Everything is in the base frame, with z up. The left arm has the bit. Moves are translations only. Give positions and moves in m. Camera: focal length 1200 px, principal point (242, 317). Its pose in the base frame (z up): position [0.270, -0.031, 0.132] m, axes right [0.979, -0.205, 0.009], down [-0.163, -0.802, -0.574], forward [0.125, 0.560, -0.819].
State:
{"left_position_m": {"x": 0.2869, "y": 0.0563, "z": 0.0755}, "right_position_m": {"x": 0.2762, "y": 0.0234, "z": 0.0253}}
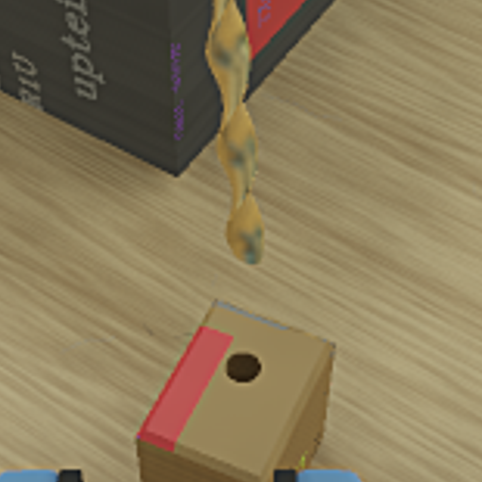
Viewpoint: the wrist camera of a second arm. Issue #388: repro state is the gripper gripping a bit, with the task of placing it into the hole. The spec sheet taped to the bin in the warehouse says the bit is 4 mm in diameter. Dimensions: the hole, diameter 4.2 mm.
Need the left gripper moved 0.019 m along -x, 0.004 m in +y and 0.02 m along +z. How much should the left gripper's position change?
{"x": -0.0190, "y": 0.0040, "z": 0.0200}
